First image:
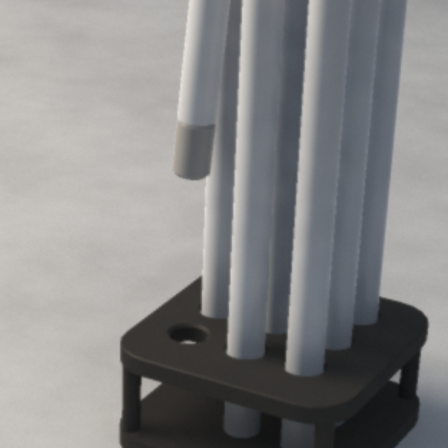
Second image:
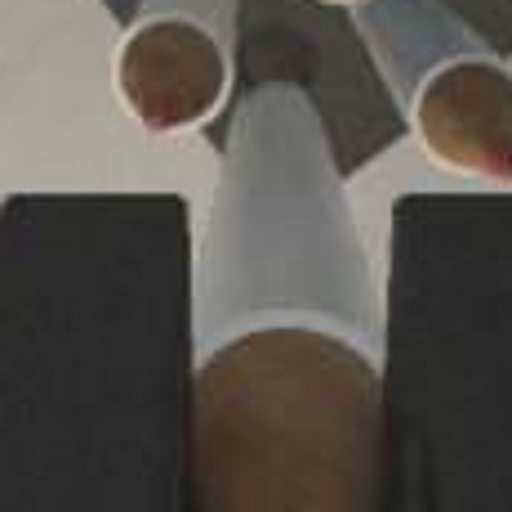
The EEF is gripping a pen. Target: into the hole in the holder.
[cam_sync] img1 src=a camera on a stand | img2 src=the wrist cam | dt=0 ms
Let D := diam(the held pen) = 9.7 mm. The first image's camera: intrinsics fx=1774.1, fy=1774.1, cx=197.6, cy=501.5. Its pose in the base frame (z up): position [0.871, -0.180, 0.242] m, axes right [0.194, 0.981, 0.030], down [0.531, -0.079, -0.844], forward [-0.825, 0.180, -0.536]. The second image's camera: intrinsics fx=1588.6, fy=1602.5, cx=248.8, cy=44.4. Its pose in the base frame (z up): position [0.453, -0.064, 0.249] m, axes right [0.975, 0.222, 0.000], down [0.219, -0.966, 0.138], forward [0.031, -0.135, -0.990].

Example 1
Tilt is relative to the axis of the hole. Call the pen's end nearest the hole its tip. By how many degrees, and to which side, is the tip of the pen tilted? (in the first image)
4° to the left

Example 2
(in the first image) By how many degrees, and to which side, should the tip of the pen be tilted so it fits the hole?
4° to the right

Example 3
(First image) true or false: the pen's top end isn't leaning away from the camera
false

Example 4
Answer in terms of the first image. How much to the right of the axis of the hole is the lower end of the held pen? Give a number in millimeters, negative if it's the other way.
-1

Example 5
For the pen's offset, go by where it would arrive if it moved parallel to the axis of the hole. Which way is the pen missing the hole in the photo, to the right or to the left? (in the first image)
It's missing it to the left.
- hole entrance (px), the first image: (188, 333)
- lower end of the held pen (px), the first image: (190, 174)
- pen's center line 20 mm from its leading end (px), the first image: (199, 96)
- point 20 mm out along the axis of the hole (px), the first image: (191, 263)
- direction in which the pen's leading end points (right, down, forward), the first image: [-0.11, 0.86, 0.49]
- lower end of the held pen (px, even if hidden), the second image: (276, 122)
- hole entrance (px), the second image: (278, 60)
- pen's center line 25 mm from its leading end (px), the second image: (277, 147)
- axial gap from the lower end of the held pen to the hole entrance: 44 mm
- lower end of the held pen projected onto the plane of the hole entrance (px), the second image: (271, 63)
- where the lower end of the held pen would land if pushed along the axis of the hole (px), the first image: (185, 331)

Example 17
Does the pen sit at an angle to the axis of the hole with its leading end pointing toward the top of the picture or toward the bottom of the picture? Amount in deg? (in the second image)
down, 5°

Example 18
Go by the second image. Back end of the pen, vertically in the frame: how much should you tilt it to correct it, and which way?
5°, down

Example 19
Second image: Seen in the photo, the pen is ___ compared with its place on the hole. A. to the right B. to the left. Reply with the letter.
B

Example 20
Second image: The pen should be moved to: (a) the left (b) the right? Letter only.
b
